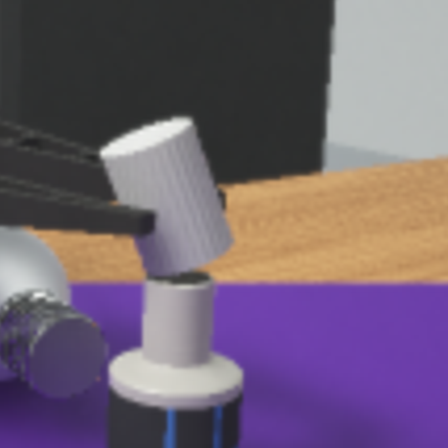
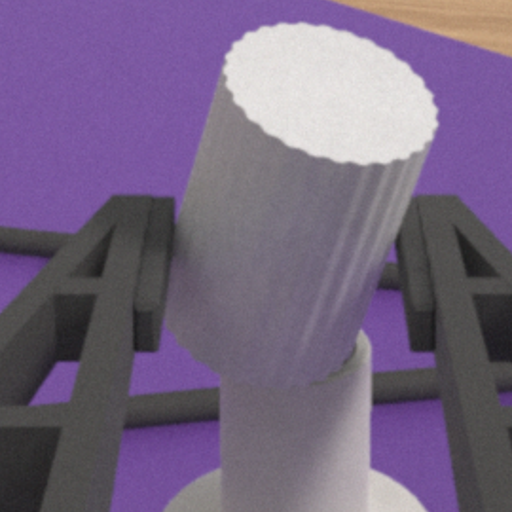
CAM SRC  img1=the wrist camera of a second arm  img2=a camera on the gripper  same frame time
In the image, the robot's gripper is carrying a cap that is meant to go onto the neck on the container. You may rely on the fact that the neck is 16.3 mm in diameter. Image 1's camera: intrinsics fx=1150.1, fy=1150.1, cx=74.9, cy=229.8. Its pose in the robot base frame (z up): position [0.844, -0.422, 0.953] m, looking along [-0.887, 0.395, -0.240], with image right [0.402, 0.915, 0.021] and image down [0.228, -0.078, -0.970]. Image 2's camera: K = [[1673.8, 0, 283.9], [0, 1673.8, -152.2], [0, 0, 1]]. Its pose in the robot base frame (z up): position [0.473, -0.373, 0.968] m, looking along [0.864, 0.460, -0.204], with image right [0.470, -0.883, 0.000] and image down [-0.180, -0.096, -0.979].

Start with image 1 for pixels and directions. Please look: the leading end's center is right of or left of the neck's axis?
Right

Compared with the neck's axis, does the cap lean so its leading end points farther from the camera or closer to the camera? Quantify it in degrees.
Farther, 4.0°

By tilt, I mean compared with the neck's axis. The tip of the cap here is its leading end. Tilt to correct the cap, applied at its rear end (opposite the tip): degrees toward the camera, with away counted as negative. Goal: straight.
-4.0°

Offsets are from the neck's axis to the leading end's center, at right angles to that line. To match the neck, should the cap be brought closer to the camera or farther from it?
Closer

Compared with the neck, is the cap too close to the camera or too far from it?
Too far

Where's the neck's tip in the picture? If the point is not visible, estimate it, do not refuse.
[180, 276]

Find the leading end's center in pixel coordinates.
[189, 255]

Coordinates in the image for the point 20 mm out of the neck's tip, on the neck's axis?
[183, 192]

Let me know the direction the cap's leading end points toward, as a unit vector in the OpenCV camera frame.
[0.35, 0.90, 0.25]

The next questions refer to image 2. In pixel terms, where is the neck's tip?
[295, 344]

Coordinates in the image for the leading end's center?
[257, 309]

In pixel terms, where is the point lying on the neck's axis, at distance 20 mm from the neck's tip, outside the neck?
[295, 170]

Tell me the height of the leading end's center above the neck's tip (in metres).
0.0043 m

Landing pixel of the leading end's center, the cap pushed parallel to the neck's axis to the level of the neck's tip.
[257, 345]

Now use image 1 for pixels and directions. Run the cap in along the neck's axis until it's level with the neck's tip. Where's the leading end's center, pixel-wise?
[188, 272]

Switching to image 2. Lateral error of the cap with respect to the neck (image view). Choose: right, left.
Left

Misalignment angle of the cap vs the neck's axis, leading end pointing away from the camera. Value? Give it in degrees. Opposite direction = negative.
16.7

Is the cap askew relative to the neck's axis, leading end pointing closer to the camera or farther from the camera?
Farther
